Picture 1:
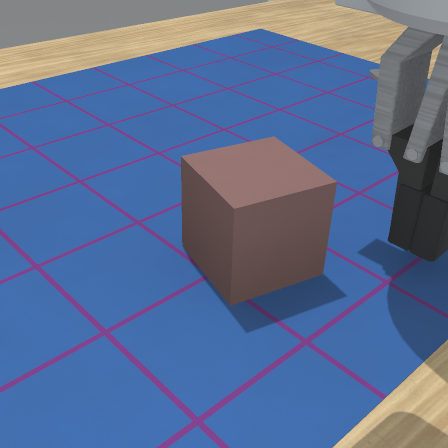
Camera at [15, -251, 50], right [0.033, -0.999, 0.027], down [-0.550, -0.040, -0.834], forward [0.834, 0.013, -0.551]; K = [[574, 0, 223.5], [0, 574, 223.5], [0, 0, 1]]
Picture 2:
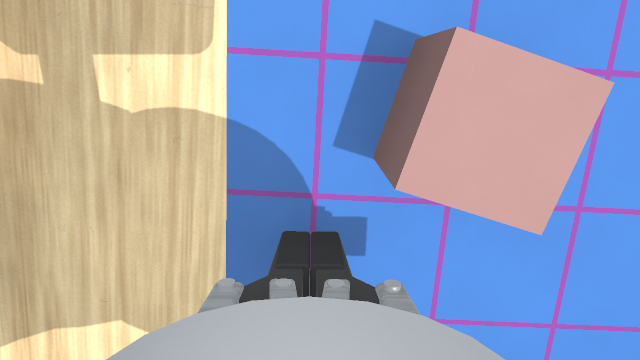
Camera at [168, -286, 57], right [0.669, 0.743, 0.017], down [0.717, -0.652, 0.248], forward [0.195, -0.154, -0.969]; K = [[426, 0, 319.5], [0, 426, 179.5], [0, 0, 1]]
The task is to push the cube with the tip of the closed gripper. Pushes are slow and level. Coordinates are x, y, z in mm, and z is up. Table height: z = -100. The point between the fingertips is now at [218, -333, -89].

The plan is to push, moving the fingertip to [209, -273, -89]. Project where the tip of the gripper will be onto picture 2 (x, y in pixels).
[420, 137]

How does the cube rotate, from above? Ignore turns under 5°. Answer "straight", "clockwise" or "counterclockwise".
clockwise

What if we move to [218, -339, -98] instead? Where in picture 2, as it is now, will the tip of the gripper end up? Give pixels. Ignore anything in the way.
[298, 261]
